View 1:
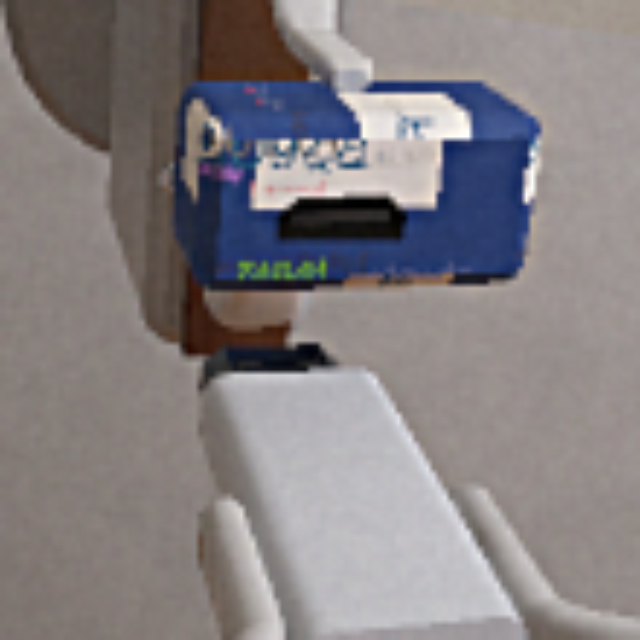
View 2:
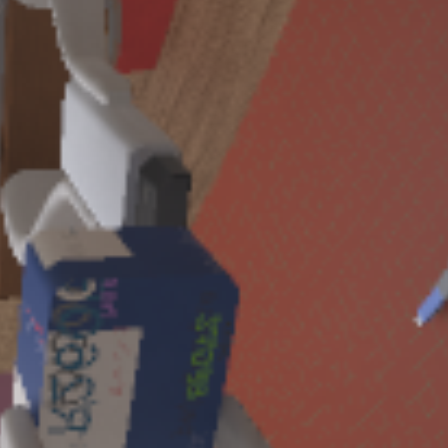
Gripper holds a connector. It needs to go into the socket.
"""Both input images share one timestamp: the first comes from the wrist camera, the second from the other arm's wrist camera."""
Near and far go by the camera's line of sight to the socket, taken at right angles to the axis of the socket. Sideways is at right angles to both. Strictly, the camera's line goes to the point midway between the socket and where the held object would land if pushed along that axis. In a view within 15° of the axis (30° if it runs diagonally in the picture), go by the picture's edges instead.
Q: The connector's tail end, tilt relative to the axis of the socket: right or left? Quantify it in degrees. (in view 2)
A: right, 1°

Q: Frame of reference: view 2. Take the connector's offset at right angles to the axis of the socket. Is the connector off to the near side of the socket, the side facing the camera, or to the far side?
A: near

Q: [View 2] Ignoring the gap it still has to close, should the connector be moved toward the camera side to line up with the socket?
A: No

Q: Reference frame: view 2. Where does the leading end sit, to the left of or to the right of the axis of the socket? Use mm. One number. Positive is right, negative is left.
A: 15

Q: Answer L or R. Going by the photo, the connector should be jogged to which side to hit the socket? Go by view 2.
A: L
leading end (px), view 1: [268, 364]
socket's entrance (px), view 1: [342, 219]
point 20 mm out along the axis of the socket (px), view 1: [400, 291]
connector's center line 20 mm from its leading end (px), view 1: [316, 467]
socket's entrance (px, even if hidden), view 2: [104, 343]
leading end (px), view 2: [170, 226]
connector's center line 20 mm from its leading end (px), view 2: [129, 177]
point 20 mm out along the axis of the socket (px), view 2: [67, 276]
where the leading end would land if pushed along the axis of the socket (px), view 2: [202, 263]
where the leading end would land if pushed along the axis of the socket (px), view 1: [244, 316]

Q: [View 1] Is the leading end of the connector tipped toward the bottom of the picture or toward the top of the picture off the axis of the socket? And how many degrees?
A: up, 1°

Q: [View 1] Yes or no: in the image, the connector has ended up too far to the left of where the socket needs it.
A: Yes

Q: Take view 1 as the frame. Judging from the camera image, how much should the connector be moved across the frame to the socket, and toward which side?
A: 10 mm toward the right
